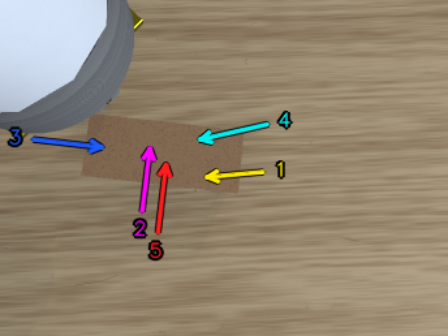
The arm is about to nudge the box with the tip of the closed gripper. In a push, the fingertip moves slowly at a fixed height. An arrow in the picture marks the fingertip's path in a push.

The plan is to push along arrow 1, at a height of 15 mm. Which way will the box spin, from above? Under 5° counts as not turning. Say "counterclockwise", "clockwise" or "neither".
clockwise
